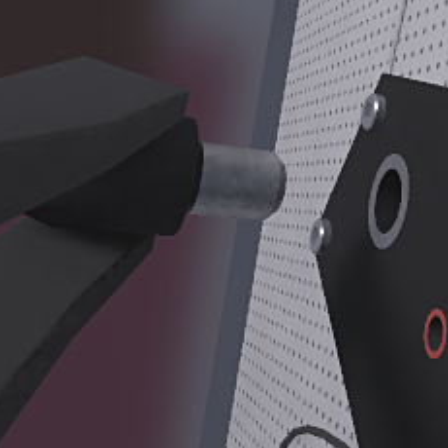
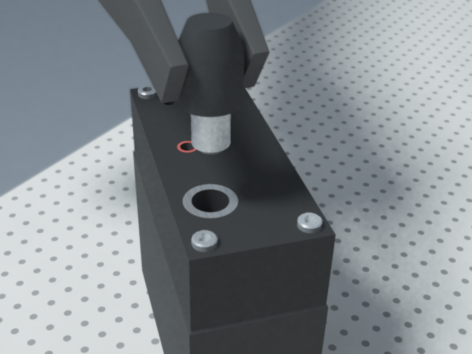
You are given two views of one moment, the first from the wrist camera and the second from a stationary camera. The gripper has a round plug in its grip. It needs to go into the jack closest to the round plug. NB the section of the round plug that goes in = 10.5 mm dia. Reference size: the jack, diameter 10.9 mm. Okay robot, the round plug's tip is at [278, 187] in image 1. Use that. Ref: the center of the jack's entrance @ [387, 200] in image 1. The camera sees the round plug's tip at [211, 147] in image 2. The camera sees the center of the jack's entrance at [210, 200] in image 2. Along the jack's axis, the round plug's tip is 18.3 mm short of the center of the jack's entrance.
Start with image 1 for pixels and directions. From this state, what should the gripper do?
It's lined up and straight, so guide it straight in.
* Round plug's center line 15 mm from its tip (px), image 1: [174, 175]
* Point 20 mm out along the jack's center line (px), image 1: [267, 185]
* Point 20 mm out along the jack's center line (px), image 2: [210, 141]
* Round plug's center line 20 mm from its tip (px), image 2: [210, 80]
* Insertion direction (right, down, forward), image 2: [-0.02, 0.81, 0.58]
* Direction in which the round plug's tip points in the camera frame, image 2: [-0.01, 0.83, 0.56]
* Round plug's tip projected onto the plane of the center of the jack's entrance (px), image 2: [211, 200]
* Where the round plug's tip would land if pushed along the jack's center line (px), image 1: [387, 201]
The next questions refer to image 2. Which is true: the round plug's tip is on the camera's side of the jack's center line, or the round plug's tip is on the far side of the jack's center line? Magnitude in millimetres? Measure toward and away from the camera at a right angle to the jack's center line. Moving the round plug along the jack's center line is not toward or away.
0.0 mm
